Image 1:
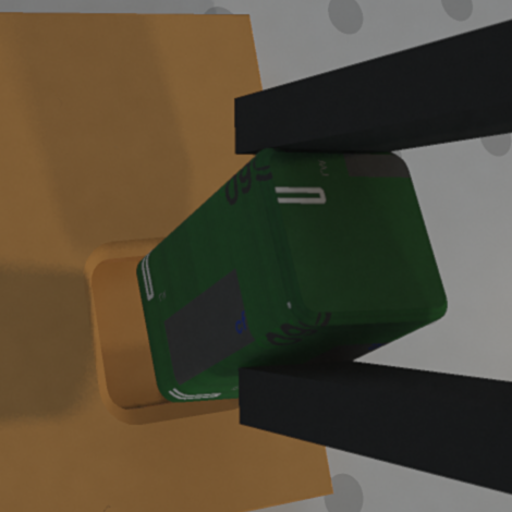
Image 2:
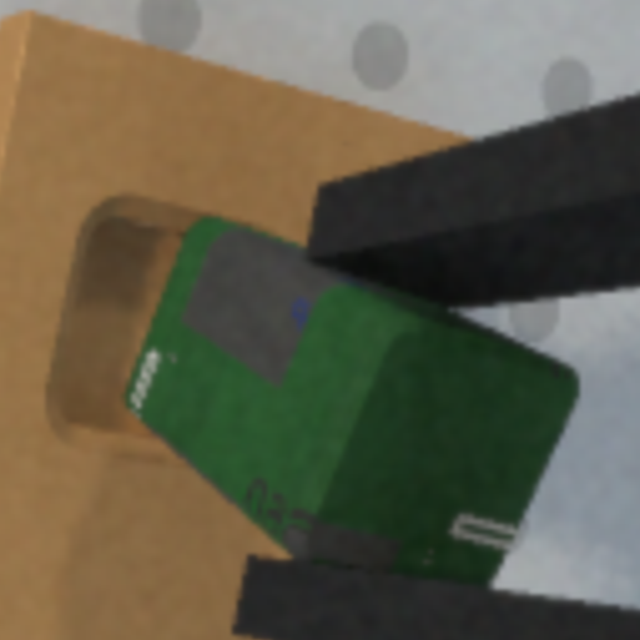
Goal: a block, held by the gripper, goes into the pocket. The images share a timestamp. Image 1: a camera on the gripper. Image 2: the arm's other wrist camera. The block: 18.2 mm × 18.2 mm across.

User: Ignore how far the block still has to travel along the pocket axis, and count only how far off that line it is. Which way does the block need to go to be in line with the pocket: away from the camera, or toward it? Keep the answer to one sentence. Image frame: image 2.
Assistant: It needs to go toward the camera.
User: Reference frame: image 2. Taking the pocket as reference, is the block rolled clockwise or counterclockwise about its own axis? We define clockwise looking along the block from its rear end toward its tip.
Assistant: Clockwise
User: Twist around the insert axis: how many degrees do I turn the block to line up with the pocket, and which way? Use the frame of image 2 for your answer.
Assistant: 4°, counterclockwise
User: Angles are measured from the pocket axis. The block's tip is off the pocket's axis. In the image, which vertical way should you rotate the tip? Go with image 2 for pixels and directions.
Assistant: Down
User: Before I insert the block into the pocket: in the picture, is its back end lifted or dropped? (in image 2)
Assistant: Dropped
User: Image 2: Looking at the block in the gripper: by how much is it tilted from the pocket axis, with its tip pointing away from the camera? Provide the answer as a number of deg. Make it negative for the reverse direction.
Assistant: 0
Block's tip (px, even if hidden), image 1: [210, 328]
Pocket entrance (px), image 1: [173, 326]
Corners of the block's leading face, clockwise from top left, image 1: [138, 267], [253, 264], [282, 388], [162, 397]
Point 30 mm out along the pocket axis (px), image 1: [308, 295]
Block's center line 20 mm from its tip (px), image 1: [298, 269]
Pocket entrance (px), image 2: [176, 338]
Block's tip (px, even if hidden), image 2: [240, 335]
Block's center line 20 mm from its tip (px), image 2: [361, 414]
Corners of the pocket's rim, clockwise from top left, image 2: [103, 209], [289, 254], [245, 458], [58, 426]
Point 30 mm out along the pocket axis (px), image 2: [364, 376]
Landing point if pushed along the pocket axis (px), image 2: [185, 325]
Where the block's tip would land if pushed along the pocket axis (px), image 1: [171, 336]
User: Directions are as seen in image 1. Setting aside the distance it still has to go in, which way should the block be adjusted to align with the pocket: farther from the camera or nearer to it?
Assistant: Farther
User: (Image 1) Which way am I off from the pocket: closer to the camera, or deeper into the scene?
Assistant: Closer to the camera.
